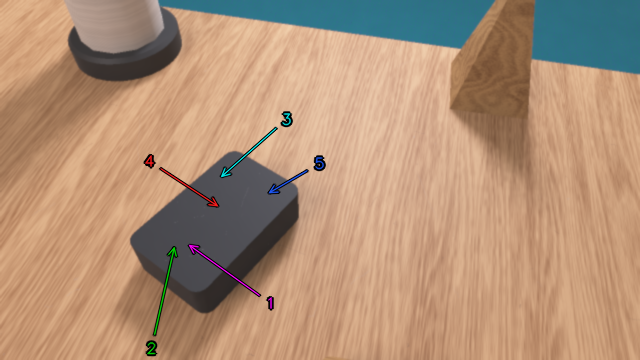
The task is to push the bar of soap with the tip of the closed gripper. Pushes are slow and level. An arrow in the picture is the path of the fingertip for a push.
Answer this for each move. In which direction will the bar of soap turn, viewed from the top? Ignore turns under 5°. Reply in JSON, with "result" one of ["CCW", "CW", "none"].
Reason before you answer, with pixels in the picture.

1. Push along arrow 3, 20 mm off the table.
Center of mass: [220, 226]
Path: [276, 128] to [221, 176]
Looking along the push, its line passes 22 mm right of the center of mass.
Pushing on the right turns it counterclockwise.
Answer: {"result": "CCW"}
